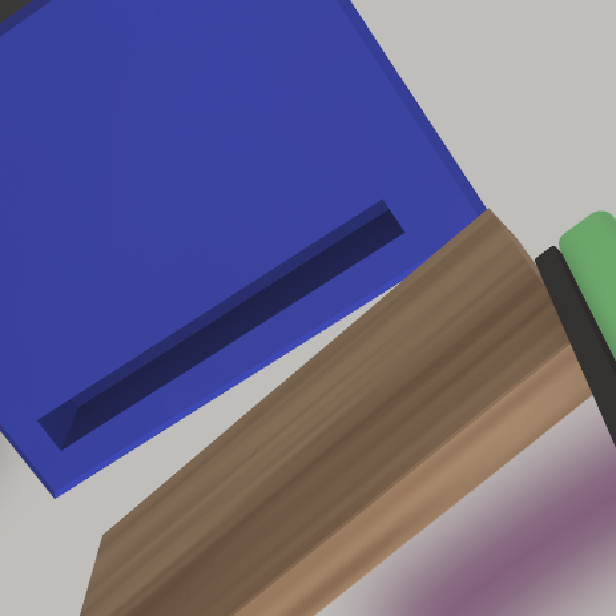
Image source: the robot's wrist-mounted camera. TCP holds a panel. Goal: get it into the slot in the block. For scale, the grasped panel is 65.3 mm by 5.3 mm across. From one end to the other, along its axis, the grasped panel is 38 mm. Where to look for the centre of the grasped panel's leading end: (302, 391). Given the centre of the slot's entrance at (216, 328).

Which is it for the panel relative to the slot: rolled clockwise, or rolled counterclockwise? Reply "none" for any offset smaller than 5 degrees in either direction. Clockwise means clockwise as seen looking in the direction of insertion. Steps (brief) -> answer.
Across its leading end, its midline runs from (117, 547) to (502, 222)
Matched to the slot, that would run from (92, 520) to (526, 253)
So it's rolled about 9° counterclockwise
Answer: counterclockwise
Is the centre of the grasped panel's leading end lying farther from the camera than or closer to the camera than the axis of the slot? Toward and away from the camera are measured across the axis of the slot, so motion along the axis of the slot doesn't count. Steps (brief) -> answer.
Leading end at (302, 391), slot at (216, 328)
Gap along the axis ≈ 33.8 mm
Pushed straight in, it lands at (296, 295)
Its miss has a component of 37.4 px closer to the camera
Scale that way ≈ 5.96 px/mm
Offset = 37.4 / 5.96 = 6.3 mm
Answer: closer
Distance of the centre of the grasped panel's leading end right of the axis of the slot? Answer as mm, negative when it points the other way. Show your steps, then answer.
Leading end at (302, 391), slot at (216, 328)
Gap along the axis ≈ 33.8 mm
Pushed straight in, it lands at (296, 295)
Its miss has a component of 78.3 px right
Scale that way ≈ 6.33 px/mm
Offset = 78.3 / 6.33 = 12.4 mm
Answer: 12.4
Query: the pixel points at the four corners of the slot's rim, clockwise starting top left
(36, 420), (382, 198), (405, 232), (60, 451)
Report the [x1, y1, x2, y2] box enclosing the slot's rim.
[36, 198, 405, 451]
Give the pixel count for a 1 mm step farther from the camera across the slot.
5.9
